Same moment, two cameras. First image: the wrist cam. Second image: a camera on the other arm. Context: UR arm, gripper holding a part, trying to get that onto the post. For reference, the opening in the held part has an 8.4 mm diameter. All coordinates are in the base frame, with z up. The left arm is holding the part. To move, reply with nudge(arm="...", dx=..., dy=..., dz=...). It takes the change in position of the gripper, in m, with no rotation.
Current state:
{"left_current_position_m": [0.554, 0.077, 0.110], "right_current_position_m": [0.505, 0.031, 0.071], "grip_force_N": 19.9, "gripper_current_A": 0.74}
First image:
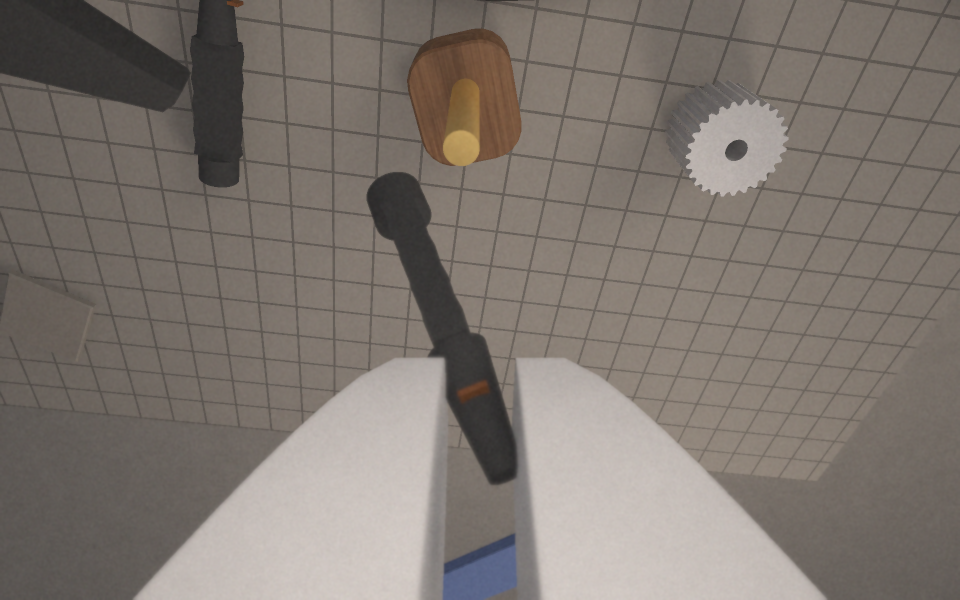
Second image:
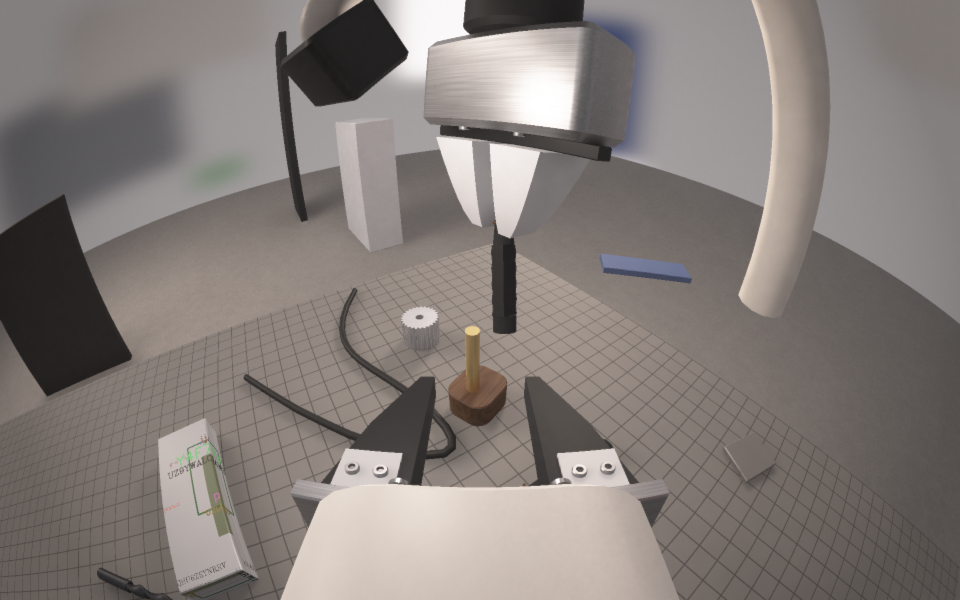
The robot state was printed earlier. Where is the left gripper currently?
[0.554, 0.077, 0.110]

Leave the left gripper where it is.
nudge(arm="left", dx=0.000, dy=0.000, dz=0.000)
